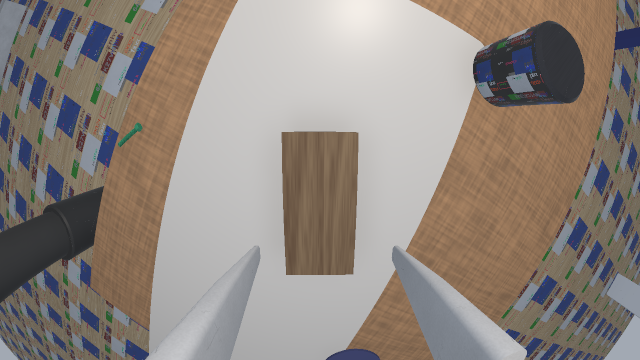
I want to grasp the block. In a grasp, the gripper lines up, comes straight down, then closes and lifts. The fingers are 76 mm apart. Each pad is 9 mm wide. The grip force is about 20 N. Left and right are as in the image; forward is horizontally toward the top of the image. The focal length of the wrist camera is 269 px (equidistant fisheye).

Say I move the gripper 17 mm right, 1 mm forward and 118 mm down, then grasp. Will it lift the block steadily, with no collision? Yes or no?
No
